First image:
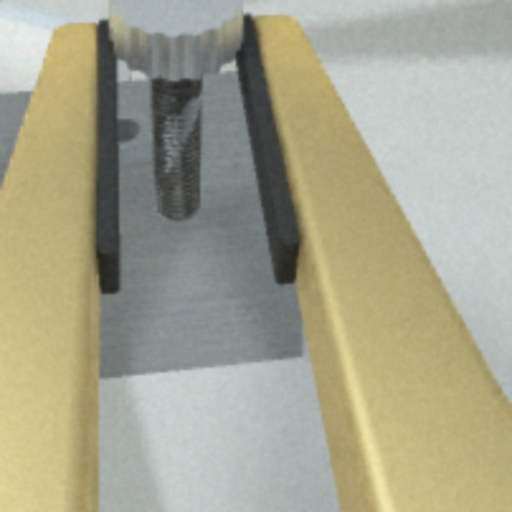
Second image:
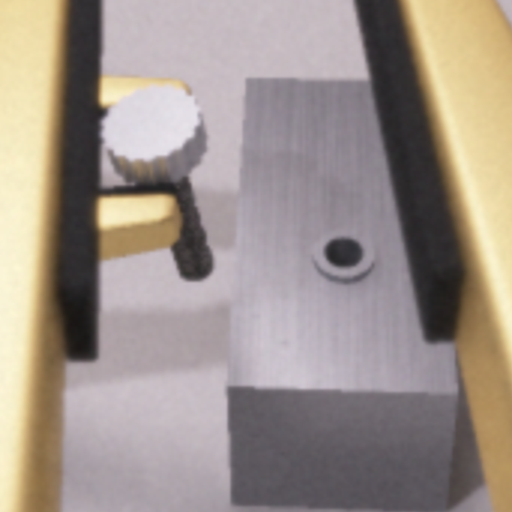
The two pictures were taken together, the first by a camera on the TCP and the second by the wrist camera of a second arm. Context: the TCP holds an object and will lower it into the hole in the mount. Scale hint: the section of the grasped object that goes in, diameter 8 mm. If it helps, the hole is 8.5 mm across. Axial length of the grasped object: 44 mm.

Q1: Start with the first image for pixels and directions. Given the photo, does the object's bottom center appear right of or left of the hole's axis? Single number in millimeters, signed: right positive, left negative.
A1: 9.1
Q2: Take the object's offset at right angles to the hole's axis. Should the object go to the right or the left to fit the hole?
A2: It should go to the left.
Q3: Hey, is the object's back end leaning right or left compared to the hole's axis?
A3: Right
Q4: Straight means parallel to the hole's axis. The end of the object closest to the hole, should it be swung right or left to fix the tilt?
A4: It should be swung right.
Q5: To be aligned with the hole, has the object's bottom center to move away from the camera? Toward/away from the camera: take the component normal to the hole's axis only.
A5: Yes
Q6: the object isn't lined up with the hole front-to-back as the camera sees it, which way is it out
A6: forward, toward the camera
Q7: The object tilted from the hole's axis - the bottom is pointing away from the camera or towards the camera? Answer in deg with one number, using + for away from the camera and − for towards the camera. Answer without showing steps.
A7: 9
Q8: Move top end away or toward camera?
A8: away
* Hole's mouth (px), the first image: x=119, y=130
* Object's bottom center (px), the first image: x=177, y=204
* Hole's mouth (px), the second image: x=343, y=252
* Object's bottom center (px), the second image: x=196, y=267
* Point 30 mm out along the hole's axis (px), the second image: x=346, y=151
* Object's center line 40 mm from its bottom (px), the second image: x=154, y=135
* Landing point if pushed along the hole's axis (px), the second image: x=197, y=284
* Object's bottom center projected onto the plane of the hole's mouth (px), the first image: x=179, y=228
